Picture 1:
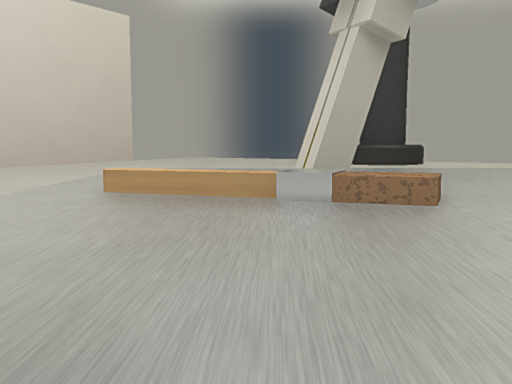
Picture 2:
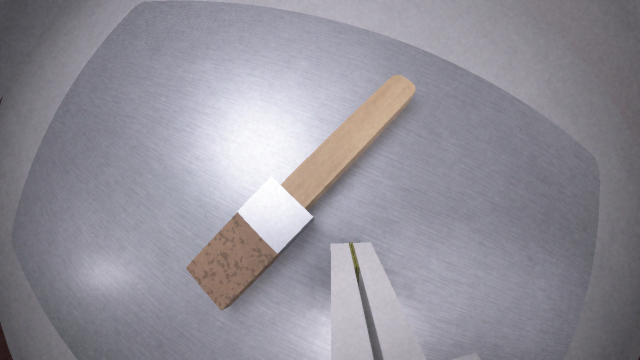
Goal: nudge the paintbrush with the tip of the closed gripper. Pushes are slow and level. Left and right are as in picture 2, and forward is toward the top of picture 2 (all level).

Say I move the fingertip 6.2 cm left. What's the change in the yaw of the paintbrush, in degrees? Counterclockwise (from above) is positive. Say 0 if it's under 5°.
-16
